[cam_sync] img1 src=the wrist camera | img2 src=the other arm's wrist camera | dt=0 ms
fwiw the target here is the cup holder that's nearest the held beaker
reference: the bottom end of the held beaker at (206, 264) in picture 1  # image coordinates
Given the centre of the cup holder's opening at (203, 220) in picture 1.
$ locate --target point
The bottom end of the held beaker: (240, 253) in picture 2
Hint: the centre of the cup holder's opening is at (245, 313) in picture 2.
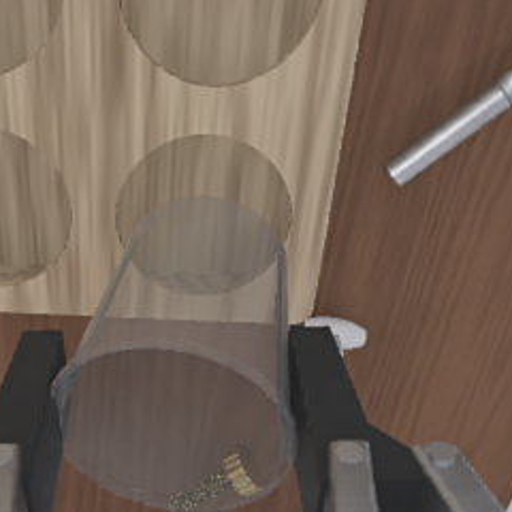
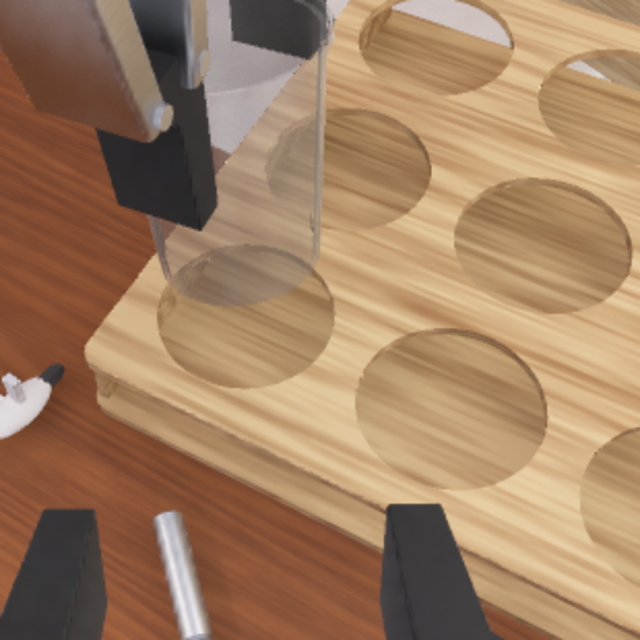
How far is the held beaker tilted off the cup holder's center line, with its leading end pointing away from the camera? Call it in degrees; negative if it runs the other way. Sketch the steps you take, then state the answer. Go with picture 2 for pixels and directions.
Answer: If it were straight, the held beaker would be seen about 40° from end-on
It's seen about 53° from end-on
Its back end leans 53 - 40 = 13° away from the camera, so its leading end points towards the camera
Final answer: -13
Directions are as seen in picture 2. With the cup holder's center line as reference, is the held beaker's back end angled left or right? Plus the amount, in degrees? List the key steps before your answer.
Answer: Leading end at (240, 253)
50 mm back along its center line: (218, 70)
If it were straight, that would be at (235, 99)
The difference has a component of 16.1 px left
At about 4.55 px/mm, that's 16.1 / 4.55 = 3.5 mm
Its back end leans asin(3.5 / 50) = 4° that way, so its leading end points right
Final answer: 4° left
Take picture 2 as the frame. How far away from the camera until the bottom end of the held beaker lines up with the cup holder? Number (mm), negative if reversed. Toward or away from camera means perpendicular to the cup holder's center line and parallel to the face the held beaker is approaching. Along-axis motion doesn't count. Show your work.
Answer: Picture 2: leading end at (240, 253), cup holder at (245, 313)
Picture 1: leading end at (206, 264), cup holder at (203, 220)
Let g be the gap along the axis, d the offset away from picture 2's camera, and s the offset to the right in picture 2
s ≈ -1.1 mm
In picture 2 it looks 15.6 mm out along the axis: 0.6 g + 0.8 d = 15.6
In picture 1 it looks 0.0 mm across the axis (right is positive): -0.91 d - 0.41 s = 0.0
Solving: g = 25.3 mm, d = 0.5 mm
Final answer: -0.5
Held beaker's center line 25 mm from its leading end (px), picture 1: (192, 328)
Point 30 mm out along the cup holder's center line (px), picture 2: (243, 242)
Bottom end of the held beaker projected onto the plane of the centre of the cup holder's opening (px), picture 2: (241, 312)
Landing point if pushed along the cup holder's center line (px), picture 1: (203, 223)
